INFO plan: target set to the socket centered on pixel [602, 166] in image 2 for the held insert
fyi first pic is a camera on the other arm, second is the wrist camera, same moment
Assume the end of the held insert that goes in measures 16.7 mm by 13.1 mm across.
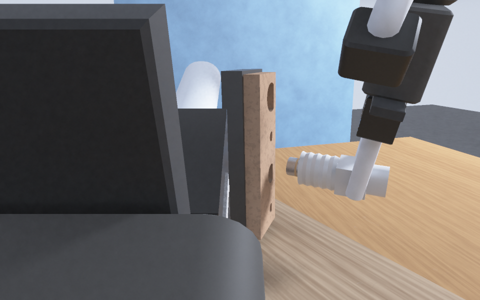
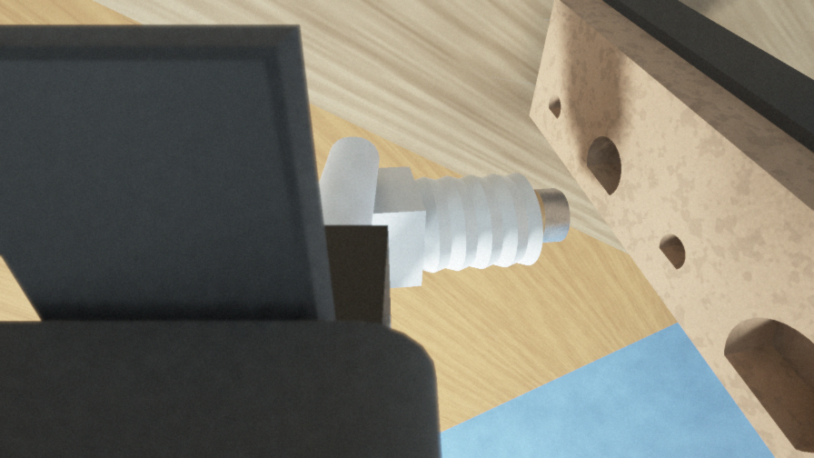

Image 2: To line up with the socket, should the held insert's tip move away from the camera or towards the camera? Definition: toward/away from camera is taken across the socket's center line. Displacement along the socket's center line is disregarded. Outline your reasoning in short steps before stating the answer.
Image 2: tip at (557, 215), socket at (602, 166)
Image 1: tip at (288, 165), socket at (271, 173)
Let g be the gap along the axis, d the offset away from image 2's camera, and s the offset downward in image 2
s ≈ 12.6 mm
In image 2 it looks 14.0 mm out along the axis: 0.85 g + 0.53 d - 0.03 s = 14.0
In image 1 it looks -8.4 mm across the axis (down is positive): 0.42 d - 0.91 s = -8.4
Solving: g = 12.4 mm, d = 7.3 mm
Answer: towards
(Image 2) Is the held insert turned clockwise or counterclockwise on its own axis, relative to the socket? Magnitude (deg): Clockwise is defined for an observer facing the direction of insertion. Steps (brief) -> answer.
Across its tip, its midline runs from (552, 232) to (561, 197)
Matched to the socket, that would run from (551, 230) to (563, 200)
So it's rolled about 12° counterclockwise
Answer: 12° counterclockwise
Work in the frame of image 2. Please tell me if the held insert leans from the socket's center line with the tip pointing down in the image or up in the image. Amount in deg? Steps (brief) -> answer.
Tip at (557, 215)
30 mm back along its center line: (461, 221)
If it were straight, that would be at (461, 229)
The difference has a component of 7.8 px up in the image
At about 3.39 px/mm, that's 7.8 / 3.39 = 2.3 mm
Its back end leans asin(2.3 / 30) = 4° that way, so its tip points down in the image
Answer: 4° down
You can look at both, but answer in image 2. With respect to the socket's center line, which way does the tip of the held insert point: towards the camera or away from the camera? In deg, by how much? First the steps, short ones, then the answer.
If it were straight, the held insert would be seen about 64° from end-on
It's seen about 63° from end-on
Its back end leans 64 - 63 = 1° towards the camera, so its tip points away from the camera
Answer: 1° away
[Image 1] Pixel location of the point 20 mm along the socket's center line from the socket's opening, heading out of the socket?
(293, 175)
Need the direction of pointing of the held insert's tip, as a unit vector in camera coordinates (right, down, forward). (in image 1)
[-0.90, -0.14, 0.41]
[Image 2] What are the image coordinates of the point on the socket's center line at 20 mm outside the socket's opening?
(538, 175)
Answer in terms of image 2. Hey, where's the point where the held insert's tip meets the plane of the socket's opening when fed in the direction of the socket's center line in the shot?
(595, 210)
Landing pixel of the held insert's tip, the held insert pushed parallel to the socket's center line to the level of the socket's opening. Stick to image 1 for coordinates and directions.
(275, 164)
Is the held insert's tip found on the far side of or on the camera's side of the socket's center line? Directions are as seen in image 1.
far side
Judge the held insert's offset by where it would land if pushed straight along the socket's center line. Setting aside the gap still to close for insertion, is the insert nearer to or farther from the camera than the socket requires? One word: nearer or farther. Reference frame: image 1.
farther
